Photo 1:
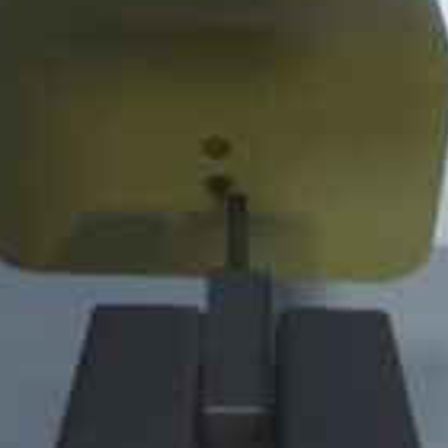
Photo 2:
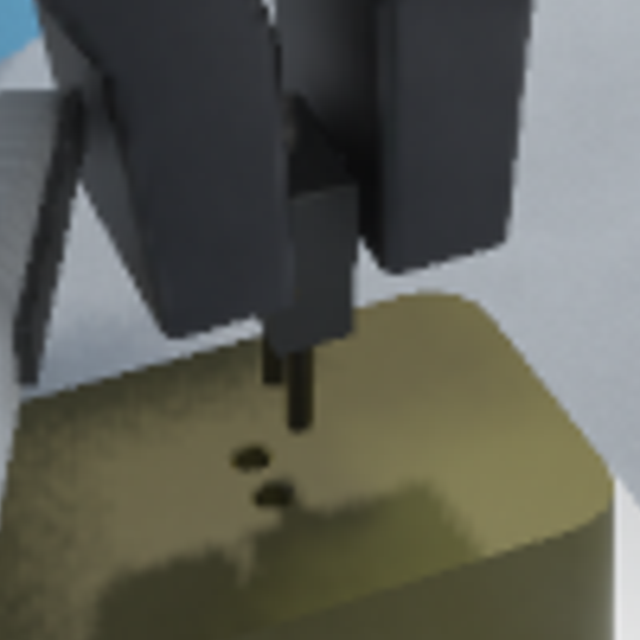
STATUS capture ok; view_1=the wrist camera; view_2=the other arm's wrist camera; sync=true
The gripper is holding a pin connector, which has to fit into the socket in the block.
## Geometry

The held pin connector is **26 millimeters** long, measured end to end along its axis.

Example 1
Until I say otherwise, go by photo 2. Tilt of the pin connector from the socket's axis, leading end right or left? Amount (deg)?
left, 4°
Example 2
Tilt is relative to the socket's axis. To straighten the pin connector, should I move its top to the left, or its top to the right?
Top to the left
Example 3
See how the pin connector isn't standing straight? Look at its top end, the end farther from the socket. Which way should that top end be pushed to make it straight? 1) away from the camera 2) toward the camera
1
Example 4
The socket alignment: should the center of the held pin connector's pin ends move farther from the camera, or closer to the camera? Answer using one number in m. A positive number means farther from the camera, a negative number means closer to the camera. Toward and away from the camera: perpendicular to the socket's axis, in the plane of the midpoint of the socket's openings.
-0.0001
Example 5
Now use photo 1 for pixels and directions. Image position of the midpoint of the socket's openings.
(216, 169)
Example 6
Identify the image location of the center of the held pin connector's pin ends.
(237, 214)
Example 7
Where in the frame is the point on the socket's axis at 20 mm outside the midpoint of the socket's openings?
(210, 298)
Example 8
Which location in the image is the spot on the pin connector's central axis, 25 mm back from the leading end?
(238, 433)
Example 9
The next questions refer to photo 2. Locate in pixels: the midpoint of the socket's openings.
(261, 475)
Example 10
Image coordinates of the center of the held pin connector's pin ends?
(287, 401)
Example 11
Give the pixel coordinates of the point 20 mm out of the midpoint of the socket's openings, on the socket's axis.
(240, 266)
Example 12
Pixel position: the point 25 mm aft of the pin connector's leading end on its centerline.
(288, 156)
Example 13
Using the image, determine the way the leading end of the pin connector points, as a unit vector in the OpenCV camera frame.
[-0.03, 0.76, 0.64]
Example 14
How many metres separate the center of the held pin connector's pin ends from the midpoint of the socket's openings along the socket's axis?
0.0070 m
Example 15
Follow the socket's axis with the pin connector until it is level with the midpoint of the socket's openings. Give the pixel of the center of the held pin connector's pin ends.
(293, 471)
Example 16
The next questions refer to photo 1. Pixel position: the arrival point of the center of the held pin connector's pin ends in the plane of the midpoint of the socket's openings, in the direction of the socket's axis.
(238, 173)
